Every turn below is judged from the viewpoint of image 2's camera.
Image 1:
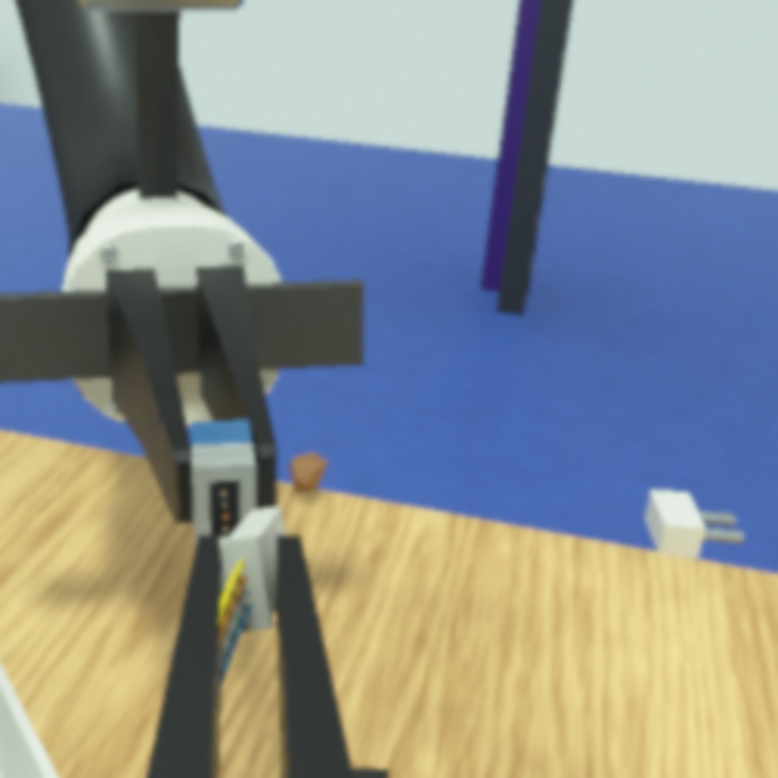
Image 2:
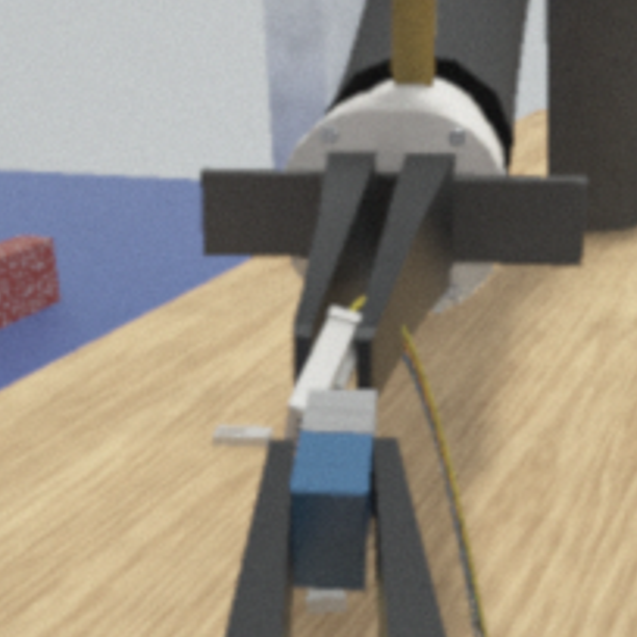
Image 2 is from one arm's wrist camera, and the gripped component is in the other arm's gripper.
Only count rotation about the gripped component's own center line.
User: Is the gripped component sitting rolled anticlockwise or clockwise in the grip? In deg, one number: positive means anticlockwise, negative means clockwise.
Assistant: -10
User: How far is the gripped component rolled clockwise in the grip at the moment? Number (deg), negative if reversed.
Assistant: 10
